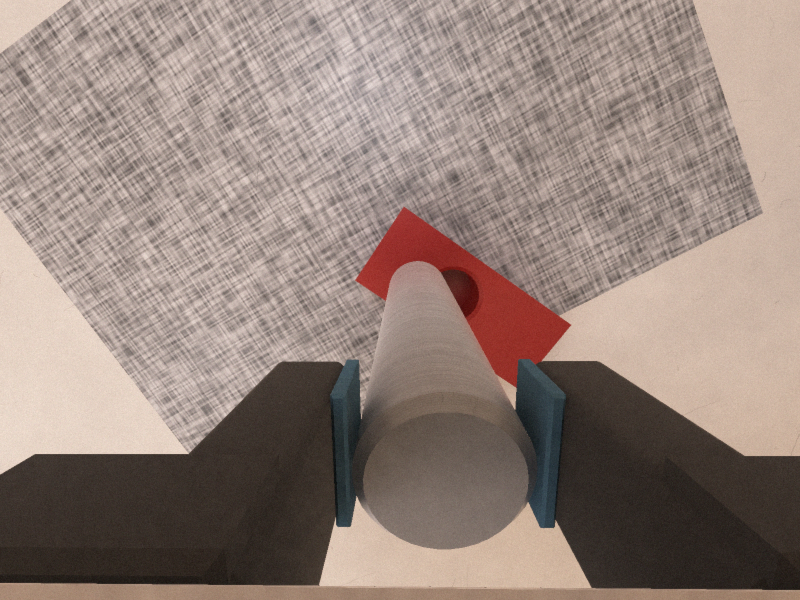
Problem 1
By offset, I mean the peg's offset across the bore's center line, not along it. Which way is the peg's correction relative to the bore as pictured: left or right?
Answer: Right
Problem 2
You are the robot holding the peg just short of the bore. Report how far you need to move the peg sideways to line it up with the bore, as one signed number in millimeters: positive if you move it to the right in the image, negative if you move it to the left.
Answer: +19.8 mm
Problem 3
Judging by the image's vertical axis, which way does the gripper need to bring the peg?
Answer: Down
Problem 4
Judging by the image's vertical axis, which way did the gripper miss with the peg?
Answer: Up
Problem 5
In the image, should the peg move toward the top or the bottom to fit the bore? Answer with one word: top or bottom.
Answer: bottom
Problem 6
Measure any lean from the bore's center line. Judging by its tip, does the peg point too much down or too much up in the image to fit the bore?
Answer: up
